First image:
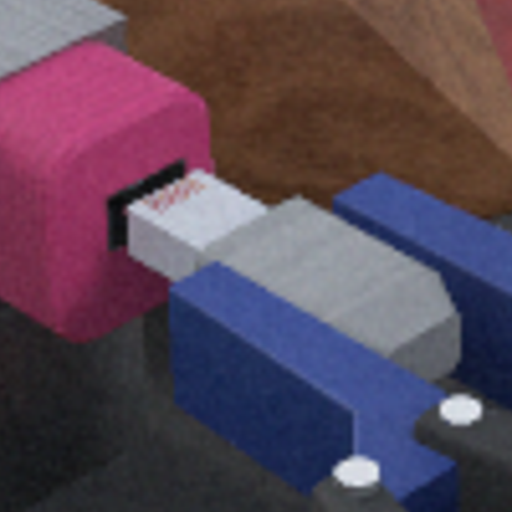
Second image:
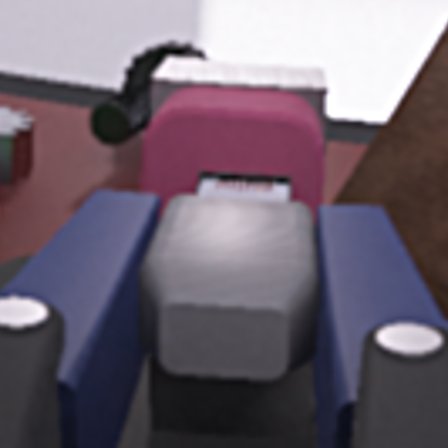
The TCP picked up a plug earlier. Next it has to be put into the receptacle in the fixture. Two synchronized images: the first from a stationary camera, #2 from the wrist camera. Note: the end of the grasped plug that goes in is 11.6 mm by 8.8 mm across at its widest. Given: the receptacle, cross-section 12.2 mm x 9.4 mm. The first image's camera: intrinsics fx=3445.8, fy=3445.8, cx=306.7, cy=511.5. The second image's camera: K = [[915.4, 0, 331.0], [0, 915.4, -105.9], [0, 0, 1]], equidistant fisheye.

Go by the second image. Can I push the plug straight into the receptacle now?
Yes. It's lined up and straight, so slide it straight in.
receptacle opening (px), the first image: [147, 204]
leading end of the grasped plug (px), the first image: [162, 211]
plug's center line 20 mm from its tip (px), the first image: [278, 277]
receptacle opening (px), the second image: [243, 200]
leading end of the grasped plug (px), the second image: [244, 204]
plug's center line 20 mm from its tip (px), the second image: [236, 255]
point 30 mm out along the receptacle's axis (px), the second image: [231, 281]
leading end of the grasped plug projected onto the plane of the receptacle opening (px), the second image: [245, 199]
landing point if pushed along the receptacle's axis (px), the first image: [148, 203]
